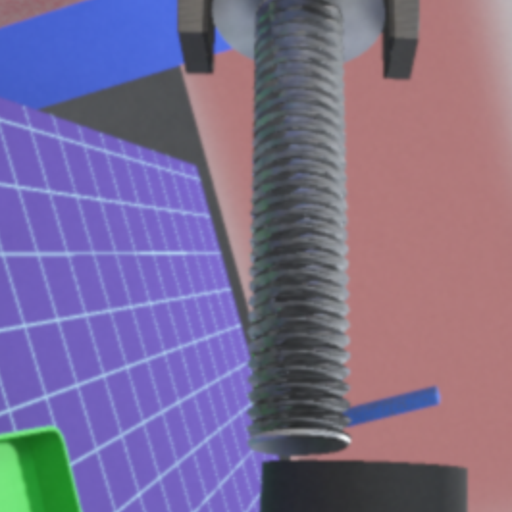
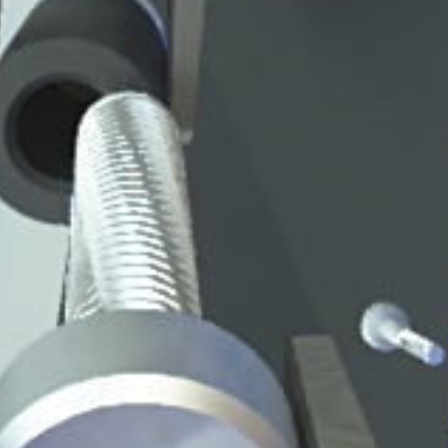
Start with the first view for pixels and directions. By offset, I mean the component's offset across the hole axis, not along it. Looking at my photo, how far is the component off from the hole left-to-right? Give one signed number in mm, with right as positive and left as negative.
-12 mm

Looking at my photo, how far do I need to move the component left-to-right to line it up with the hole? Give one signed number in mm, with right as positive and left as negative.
+12 mm

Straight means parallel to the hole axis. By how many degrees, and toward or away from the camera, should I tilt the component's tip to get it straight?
7 degrees, away from the camera.

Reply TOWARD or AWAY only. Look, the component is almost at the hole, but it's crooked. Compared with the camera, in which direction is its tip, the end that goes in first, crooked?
TOWARD

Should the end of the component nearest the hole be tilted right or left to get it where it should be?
left

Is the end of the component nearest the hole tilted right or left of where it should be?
right
